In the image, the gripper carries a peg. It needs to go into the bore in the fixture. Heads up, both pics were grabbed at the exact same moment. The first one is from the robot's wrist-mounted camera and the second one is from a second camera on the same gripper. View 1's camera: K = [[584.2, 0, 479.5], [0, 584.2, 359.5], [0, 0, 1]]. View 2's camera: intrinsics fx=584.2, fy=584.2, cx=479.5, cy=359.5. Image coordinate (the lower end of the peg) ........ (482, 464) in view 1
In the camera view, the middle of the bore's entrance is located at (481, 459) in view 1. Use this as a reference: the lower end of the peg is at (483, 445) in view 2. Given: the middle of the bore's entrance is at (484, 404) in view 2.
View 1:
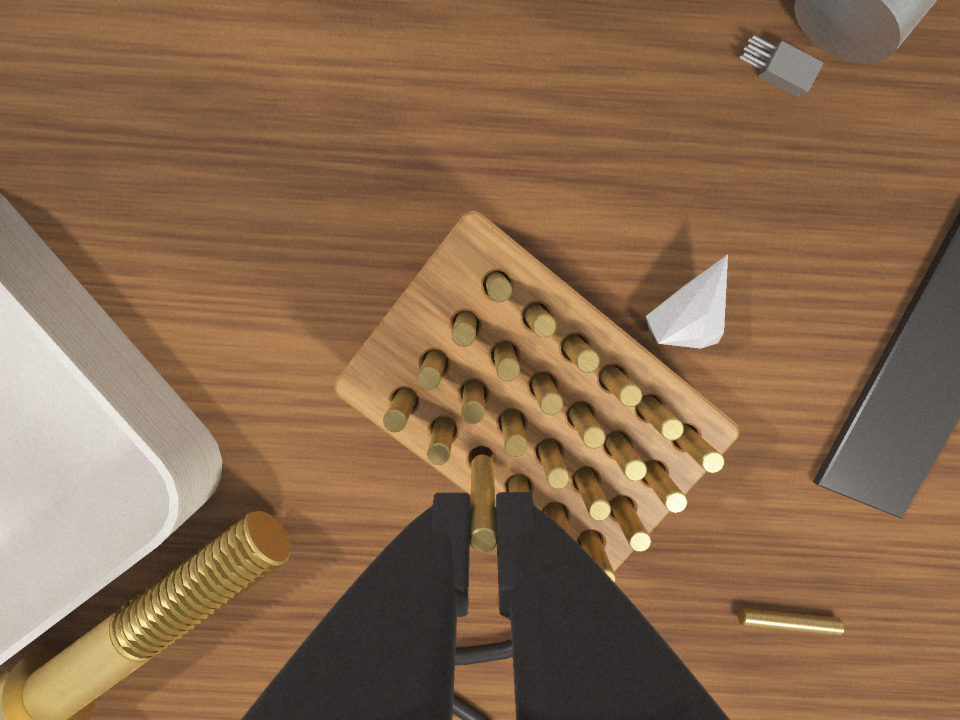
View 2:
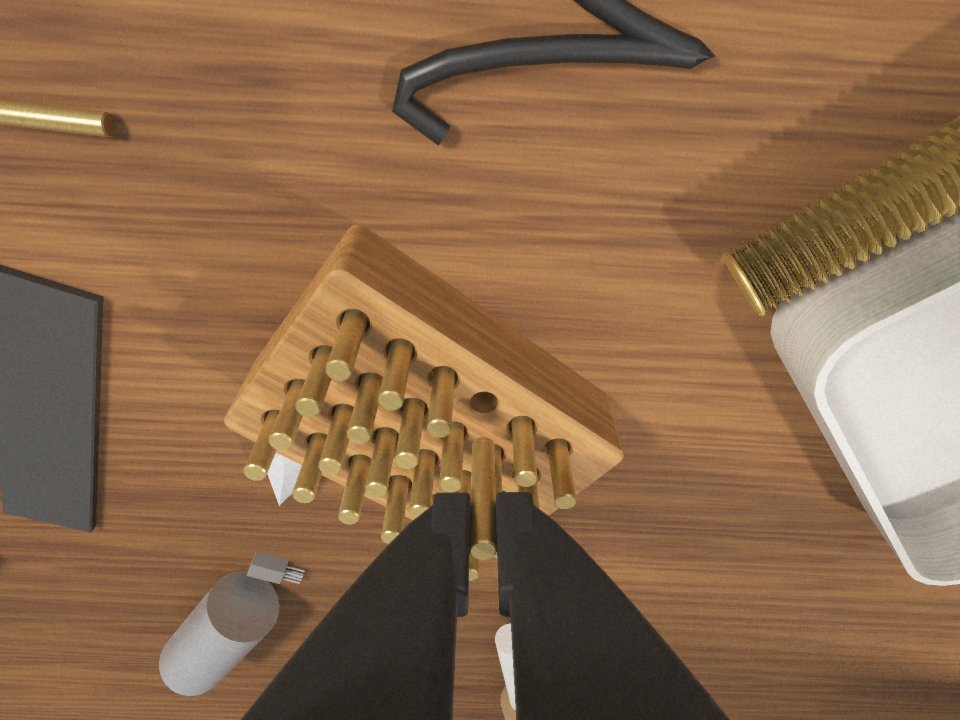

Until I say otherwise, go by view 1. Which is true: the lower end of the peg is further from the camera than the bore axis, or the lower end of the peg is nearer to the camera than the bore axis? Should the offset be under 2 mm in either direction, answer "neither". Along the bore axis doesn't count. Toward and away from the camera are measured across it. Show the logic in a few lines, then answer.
View 1: leading end at (482, 464), bore at (481, 459)
View 2: leading end at (483, 445), bore at (484, 404)
Let g be the gap along the axis, d the offset away from view 1's camera, and s the offset to the right in view 1
s ≈ 0.3 mm
In view 1 it looks 1.2 mm out along the axis: 0.35 g + 0.94 d = 1.2
In view 2 it looks 10.7 mm out along the axis: 0.64 g - 0.77 d = 10.7
Solving: g = 12.6 mm, d = -3.4 mm
Answer: Nearer

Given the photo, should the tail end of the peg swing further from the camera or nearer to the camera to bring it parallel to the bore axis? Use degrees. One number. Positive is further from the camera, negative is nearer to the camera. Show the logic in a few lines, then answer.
If it were straight, the peg would be seen about 21° from end-on
It's seen about 26° from end-on
Its tail end leans 26 - 21 = 5° further from the camera, so its leading end points nearer to the camera
Answer: -5
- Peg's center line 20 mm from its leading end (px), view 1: (482, 503)
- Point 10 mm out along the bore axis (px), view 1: (481, 472)
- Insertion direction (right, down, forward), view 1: [0.00, -0.19, 0.98]
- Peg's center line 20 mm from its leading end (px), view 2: (483, 499)
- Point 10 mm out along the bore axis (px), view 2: (484, 428)
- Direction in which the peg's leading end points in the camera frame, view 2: [0.01, -0.50, 0.86]
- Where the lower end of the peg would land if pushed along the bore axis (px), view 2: (483, 413)
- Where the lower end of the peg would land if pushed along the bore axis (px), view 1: (482, 448)
